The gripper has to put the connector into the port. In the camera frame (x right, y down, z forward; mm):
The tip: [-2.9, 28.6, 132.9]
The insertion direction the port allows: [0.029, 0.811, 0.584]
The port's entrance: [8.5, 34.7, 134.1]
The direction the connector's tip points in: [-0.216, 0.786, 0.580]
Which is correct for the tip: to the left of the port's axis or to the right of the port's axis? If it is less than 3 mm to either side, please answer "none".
Left

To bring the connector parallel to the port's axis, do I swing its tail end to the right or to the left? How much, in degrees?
14° left

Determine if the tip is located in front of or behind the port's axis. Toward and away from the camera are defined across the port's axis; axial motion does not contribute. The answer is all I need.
Behind

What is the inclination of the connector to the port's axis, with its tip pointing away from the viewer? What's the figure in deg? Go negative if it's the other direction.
+1
